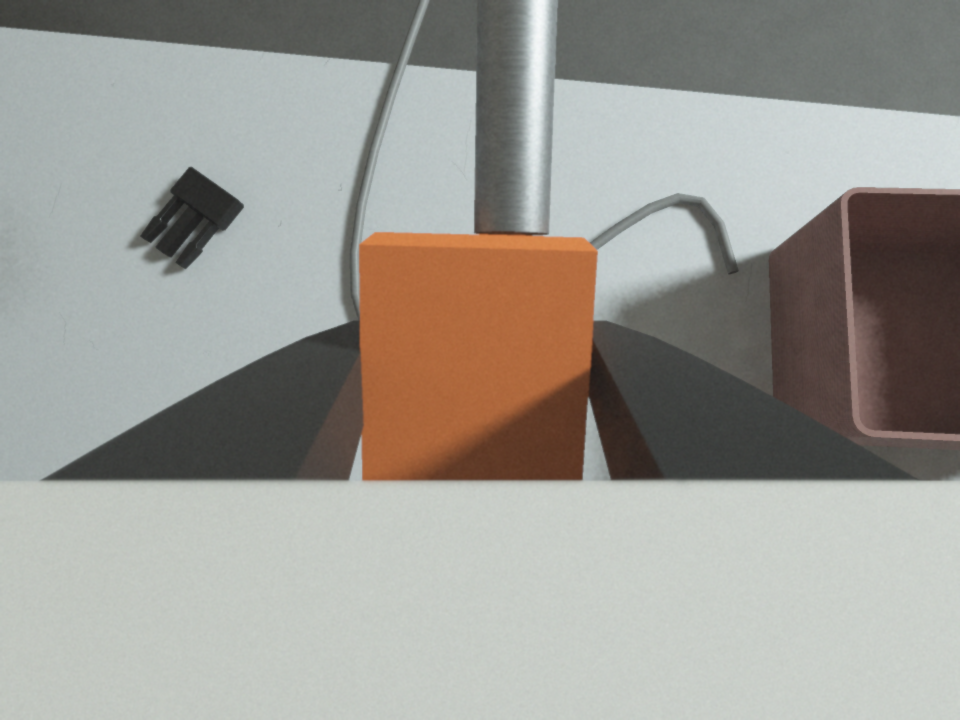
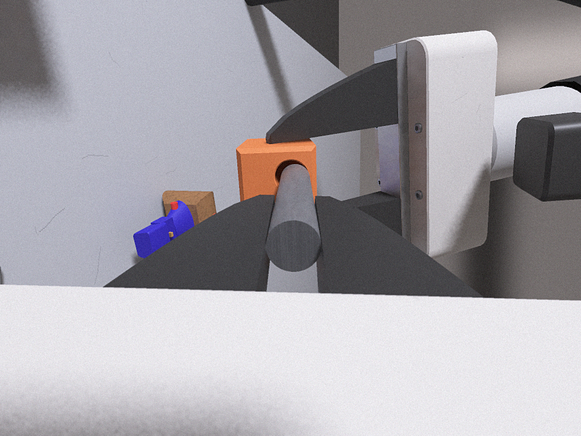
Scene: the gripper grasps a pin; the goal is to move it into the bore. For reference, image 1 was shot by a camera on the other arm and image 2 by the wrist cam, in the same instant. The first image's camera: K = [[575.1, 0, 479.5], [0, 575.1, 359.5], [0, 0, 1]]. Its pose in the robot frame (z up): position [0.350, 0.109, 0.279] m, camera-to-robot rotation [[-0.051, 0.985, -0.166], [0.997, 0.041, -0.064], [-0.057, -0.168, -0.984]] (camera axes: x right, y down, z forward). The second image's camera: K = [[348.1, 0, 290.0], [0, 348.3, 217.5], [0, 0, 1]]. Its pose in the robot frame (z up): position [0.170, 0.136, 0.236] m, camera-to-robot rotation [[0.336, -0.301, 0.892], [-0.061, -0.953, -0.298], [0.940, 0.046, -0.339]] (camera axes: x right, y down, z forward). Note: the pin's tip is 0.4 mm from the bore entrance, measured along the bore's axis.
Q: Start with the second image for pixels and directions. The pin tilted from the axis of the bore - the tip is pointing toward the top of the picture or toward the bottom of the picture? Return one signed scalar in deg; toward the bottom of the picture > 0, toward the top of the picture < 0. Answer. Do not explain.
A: -1

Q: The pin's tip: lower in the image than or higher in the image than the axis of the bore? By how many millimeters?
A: lower, 0.8 mm

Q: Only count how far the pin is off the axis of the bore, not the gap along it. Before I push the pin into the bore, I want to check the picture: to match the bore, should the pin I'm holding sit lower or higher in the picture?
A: higher

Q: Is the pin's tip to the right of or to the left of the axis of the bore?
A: right

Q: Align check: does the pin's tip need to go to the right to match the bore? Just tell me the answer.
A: no
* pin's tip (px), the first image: x=511, y=233
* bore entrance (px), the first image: x=516, y=236
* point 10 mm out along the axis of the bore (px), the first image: x=518, y=176
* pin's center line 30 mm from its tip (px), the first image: x=516, y=45
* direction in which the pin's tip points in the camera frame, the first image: [-0.02, 0.99, 0.16]
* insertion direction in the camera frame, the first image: [-0.03, 0.98, 0.20]
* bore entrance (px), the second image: x=291, y=176
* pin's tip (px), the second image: x=295, y=178
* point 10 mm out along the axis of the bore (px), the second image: x=291, y=181
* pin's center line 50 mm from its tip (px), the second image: x=294, y=212
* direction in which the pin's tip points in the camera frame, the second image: [0.02, -0.31, 0.95]
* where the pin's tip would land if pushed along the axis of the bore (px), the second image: x=295, y=178
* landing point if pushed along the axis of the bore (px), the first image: x=511, y=236
